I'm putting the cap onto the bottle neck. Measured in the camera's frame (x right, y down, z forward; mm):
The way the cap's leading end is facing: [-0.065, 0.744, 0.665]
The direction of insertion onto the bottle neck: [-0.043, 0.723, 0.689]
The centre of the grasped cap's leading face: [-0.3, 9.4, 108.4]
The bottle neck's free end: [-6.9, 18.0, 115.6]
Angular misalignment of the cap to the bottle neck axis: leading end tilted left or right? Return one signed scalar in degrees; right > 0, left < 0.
-1
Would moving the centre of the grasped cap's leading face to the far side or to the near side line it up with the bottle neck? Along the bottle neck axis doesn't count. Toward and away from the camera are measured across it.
Near side
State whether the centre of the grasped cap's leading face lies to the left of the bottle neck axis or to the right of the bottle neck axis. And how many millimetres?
Right, 6.1 mm
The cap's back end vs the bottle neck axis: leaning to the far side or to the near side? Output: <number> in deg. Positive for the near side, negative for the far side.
-2
